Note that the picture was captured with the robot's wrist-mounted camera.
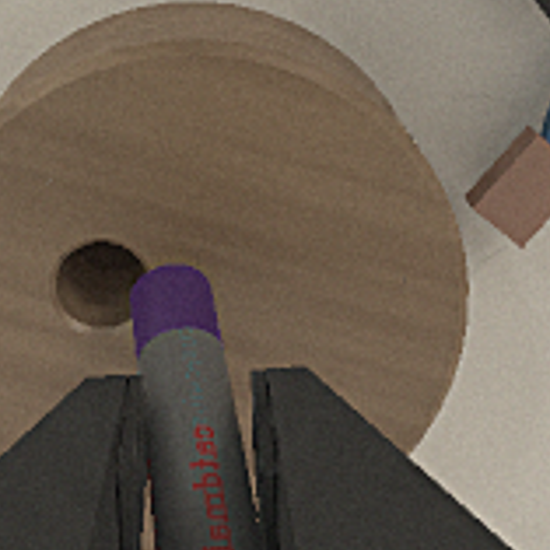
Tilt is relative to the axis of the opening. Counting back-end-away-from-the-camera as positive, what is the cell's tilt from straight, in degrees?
14 degrees

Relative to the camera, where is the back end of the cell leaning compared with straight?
Away from the camera

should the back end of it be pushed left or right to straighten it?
left

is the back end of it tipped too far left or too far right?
right

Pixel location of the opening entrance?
[101, 287]

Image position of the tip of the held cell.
[171, 294]

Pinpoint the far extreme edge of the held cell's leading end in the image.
[164, 324]

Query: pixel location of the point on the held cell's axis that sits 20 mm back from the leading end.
[188, 412]

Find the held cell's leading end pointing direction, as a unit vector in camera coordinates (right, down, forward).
[-0.16, -0.46, 0.87]

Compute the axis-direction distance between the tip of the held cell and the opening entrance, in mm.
2

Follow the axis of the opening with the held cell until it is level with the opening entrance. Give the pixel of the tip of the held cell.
[171, 289]
